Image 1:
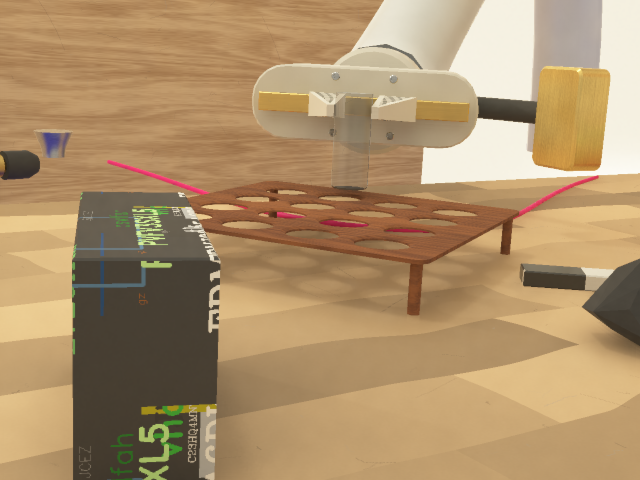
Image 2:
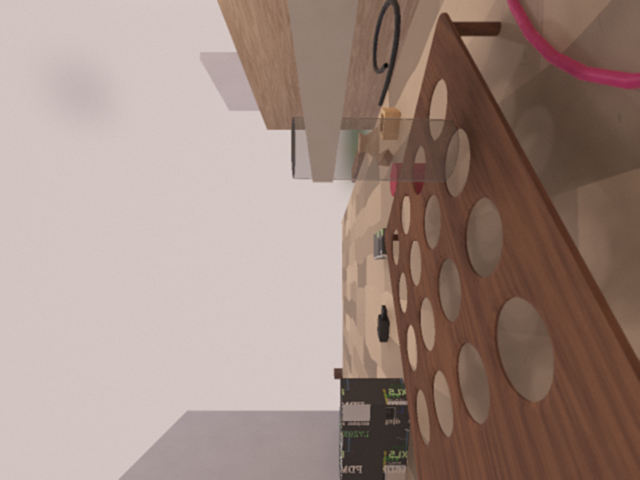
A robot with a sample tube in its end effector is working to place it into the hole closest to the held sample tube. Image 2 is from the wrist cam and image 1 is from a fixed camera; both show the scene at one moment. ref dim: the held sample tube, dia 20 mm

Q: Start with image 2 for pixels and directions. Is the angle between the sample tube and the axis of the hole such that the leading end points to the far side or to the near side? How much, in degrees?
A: 0.5 degrees to the far side

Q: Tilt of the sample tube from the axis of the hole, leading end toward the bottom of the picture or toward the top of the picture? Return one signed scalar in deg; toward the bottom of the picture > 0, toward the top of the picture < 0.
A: 1.2

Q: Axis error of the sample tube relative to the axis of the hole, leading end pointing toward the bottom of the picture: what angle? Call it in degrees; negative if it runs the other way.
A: 1.2

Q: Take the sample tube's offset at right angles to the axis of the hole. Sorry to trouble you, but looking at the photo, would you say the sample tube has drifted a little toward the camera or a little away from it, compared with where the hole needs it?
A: toward

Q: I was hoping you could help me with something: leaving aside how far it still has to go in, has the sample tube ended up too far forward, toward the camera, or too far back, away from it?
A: forward

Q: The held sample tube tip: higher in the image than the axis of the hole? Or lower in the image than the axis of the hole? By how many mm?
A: 4 mm higher

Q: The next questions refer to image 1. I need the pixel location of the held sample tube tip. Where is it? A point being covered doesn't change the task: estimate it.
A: (349, 188)

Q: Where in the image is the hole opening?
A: (339, 196)

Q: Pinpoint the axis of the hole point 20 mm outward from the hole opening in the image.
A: (341, 160)

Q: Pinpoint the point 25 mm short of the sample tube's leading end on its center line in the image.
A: (351, 142)

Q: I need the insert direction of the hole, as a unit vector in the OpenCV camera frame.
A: [-0.05, 0.98, 0.20]

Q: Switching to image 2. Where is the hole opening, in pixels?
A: (452, 163)

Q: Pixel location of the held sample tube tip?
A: (448, 151)

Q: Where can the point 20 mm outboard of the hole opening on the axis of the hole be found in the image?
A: (396, 163)

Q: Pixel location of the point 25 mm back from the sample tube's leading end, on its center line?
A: (372, 149)

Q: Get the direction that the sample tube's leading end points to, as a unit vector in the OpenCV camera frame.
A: [1.00, 0.02, 0.01]

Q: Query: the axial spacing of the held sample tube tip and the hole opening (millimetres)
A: 4

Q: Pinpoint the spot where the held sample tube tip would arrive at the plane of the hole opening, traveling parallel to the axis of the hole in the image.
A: (460, 151)

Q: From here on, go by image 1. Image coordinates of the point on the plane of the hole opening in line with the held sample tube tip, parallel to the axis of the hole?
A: (348, 195)

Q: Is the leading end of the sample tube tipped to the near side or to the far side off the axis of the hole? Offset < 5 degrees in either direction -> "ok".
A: ok

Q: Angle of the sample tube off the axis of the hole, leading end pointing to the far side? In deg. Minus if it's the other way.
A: -1.2

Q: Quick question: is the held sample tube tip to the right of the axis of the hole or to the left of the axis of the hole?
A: right
